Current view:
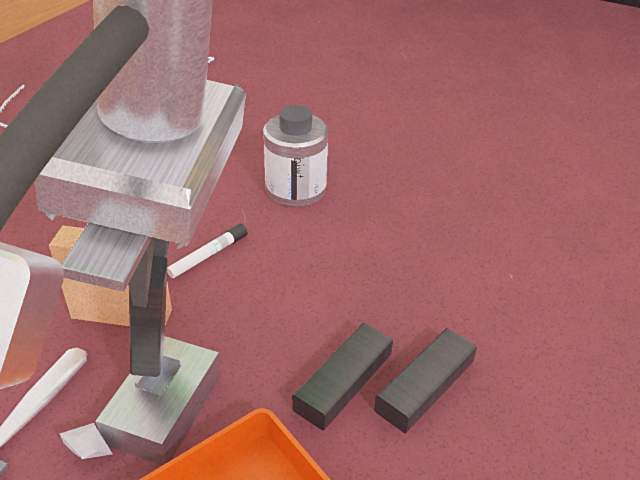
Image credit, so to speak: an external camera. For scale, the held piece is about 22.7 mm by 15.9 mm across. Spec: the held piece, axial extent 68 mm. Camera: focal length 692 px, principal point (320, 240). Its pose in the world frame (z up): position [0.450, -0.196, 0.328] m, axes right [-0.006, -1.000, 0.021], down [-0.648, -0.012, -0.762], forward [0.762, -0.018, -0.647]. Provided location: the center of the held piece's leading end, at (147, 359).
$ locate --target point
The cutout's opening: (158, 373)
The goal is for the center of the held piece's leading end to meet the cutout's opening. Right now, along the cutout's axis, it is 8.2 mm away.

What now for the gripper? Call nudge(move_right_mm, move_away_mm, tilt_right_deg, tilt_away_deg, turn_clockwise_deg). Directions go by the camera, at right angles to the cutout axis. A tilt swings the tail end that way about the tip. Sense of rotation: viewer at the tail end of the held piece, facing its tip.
nudge(4.3, -5.1, -8, 4, 22)
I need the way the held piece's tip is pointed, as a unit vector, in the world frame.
[0.02, 0.15, -0.99]
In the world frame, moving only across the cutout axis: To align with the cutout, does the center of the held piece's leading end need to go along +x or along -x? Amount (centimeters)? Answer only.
0.35 cm -x
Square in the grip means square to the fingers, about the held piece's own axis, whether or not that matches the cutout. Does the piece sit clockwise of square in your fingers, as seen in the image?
No
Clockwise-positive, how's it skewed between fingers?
-11.1°
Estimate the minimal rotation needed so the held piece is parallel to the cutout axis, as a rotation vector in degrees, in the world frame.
[-9, 1, 0]
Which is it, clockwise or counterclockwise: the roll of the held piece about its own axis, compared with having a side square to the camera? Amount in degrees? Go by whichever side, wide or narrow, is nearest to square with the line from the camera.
7.3° clockwise
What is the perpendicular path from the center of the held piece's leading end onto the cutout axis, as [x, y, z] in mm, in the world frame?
[-3.5, -5.7, 0.0]
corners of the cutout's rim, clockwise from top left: (156, 354), (181, 362), (161, 394), (134, 385)
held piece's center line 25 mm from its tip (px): (147, 329)
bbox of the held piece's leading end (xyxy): [129, 342, 164, 377]
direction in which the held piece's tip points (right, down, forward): [-0.17, 0.73, 0.66]
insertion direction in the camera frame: [-0.02, 0.76, 0.65]
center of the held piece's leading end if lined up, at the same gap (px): (156, 364)
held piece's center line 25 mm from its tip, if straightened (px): (140, 328)
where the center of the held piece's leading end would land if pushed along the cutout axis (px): (149, 368)
